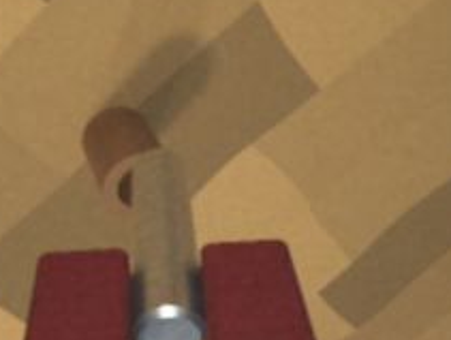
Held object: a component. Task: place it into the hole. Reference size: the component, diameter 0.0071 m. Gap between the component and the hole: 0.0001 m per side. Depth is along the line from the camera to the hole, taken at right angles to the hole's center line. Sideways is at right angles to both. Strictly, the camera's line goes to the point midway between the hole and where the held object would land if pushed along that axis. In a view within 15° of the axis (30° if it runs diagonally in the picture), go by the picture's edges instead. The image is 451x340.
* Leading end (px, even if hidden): (159, 170)
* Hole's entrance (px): (141, 187)
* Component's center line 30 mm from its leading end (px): (169, 336)
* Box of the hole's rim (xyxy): [117, 166, 164, 207]
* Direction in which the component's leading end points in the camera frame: [-0.09, -0.60, 0.79]
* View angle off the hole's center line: 36 degrees
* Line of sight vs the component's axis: 31 degrees
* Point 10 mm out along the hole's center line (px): (160, 225)
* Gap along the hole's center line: 10.9 mm
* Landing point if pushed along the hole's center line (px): (137, 130)
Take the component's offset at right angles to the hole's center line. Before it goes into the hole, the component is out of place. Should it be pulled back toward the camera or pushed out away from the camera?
Pushed out
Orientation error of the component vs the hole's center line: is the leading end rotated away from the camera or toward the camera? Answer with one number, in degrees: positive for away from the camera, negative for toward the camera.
7
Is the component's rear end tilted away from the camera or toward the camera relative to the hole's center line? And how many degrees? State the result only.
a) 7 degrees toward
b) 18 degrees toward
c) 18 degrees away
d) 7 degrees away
a
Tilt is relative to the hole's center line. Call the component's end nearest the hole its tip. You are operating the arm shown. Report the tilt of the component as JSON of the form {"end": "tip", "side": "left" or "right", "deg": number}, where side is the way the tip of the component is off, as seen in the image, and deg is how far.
{"end": "tip", "side": "right", "deg": 13}
